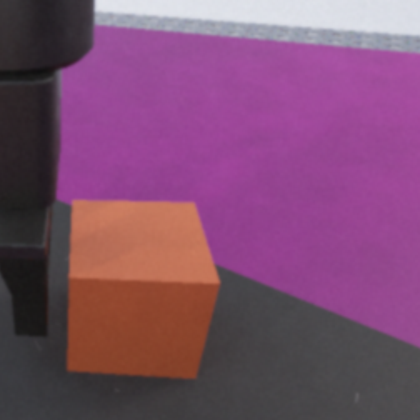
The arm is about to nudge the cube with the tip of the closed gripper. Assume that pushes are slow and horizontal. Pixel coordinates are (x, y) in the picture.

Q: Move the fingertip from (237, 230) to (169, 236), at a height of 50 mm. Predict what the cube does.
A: It slides, and turns counterclockwise by about 10° (seen from above).
